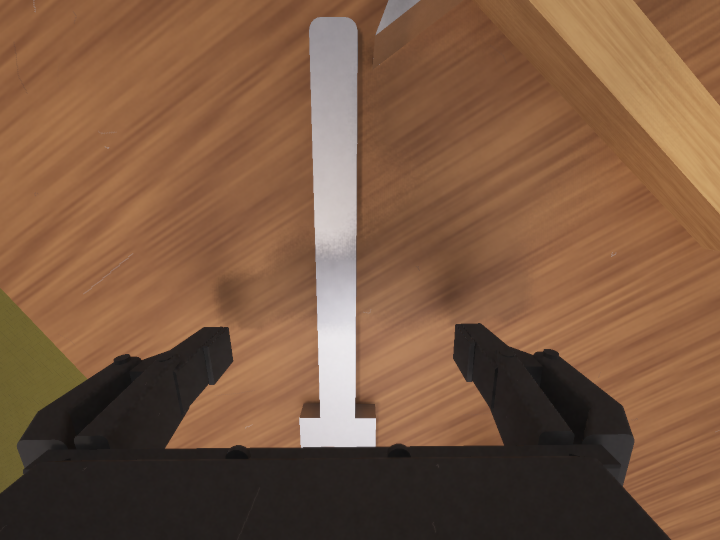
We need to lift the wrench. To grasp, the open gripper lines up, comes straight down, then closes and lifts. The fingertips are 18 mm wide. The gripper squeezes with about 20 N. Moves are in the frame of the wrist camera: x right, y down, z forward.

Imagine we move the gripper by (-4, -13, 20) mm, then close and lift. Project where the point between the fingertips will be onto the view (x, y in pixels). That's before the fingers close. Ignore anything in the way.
(337, 309)

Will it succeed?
Yes.

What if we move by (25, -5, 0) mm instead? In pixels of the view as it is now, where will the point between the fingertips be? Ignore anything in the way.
(396, 331)

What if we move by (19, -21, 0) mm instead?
(384, 296)
